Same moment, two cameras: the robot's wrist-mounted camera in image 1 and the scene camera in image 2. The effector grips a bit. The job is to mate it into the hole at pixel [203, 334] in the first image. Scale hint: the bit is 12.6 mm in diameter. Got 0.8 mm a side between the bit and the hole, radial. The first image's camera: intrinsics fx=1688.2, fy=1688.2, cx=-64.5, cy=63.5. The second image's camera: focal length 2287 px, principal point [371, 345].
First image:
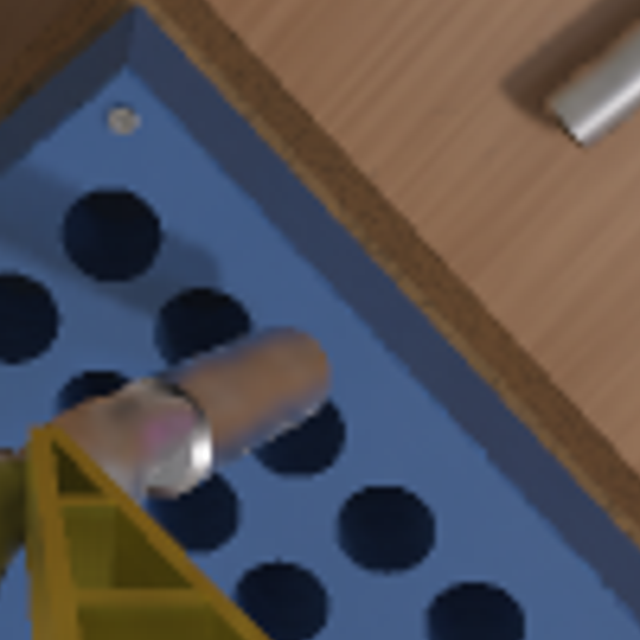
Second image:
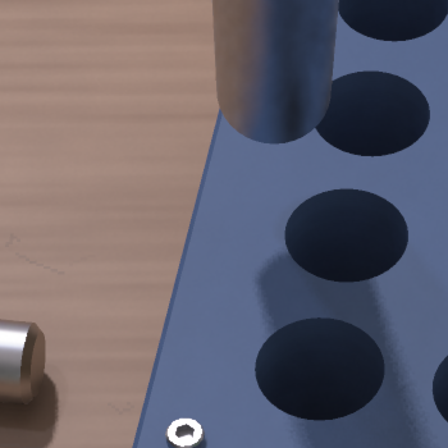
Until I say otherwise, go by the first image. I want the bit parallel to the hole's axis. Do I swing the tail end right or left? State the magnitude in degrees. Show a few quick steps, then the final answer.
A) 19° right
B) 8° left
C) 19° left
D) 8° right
Leading end at [286, 371]
50 mm back along its center line: [145, 443]
If it were straight, that would be at [306, 571]
The difference has a component of 155.3 px left
At about 9.68 px/mm, that's 155.3 / 9.68 = 16.0 mm
Its tail end leans asin(16.0 / 50) = 19° that way, so its leading end points right
So: A

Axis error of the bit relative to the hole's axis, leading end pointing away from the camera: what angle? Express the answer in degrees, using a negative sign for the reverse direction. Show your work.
Leading end at [286, 371]
50 mm back along its center line: [145, 443]
If it were straight, that would be at [306, 571]
The difference has a component of 108.5 px toward the camera
At about 8.71 px/mm, that's 108.5 / 8.71 = 12.5 mm
Its tail end leans asin(12.5 / 50) = 14° that way, so its leading end points away from the camera
So: +14

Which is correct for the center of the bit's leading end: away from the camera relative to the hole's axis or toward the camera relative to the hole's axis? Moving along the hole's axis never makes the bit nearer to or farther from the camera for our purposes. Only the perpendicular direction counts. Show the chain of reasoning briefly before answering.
The first image: leading end at [286, 371], hole at [203, 334]
The second image: leading end at [273, 93], hole at [346, 234]
Let g be the gap along the axis, d the offset away from the first image's camera, and s the offset to the right in the first image
s ≈ 10.8 mm
In the first image it looks 4.5 mm out along the axis: 0.39 g + 0.92 d - 0.05 s = 4.5
In the second image it looks 15.6 mm out along the axis: 0.66 g + 0.51 d + 0.55 s = 15.6
Solving: g = 15.5 mm, d = -1.1 mm
So: toward
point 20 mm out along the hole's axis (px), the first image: [203, 394]
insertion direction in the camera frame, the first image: [0.16, -0.24, 0.96]
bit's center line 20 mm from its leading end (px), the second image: [275, 24]
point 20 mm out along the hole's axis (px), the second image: [347, 112]
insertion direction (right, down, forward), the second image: [-0.01, 0.62, 0.79]
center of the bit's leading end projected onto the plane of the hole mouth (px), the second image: [276, 187]
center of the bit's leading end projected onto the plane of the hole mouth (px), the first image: [281, 326]
